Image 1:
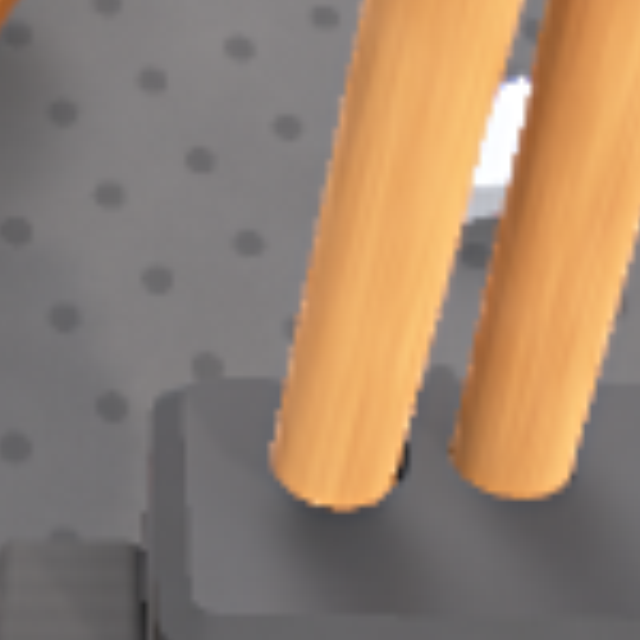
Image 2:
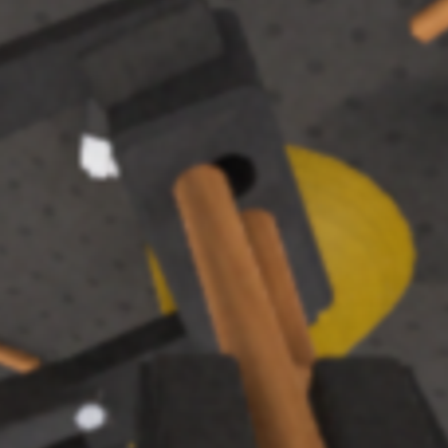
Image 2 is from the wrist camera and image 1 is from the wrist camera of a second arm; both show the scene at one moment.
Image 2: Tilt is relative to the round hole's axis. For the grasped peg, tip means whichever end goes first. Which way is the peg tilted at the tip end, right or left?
Left

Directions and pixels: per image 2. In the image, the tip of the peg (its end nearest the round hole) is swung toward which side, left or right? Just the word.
left

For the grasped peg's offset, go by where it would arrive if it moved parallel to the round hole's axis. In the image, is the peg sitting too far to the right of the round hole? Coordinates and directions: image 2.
No

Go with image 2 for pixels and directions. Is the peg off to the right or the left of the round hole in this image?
The left

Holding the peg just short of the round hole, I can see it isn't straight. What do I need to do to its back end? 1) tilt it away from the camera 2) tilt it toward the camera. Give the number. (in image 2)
2
